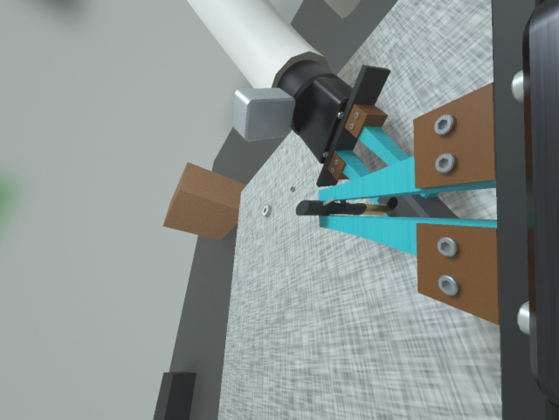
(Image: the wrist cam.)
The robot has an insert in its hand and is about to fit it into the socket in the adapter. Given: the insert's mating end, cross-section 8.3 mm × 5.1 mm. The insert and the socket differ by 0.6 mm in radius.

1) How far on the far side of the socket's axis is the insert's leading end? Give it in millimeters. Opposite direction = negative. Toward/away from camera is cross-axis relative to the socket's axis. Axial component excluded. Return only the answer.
0.0
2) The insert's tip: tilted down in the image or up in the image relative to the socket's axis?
Down
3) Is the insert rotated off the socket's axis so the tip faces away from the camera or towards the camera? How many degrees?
4.4° away
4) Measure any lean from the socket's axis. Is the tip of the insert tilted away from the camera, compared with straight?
Yes
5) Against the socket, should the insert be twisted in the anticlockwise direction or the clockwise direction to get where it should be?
anticlockwise
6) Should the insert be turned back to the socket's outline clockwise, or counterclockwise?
counterclockwise
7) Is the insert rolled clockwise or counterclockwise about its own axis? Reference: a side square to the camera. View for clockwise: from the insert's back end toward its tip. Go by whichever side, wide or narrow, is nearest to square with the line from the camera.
Counterclockwise
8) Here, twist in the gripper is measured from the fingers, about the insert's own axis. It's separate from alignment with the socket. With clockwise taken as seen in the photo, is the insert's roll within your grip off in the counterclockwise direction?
Yes
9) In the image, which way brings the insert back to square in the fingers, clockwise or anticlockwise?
clockwise
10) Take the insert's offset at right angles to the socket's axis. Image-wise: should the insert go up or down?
Up
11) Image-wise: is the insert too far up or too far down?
Too far down
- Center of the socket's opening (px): (391,204)
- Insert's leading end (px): (383,209)
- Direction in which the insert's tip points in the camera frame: [0.94, 0.02, 0.35]
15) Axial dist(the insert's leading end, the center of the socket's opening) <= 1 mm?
No
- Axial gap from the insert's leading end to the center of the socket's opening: 5.7 mm
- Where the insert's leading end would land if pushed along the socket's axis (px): (391,209)
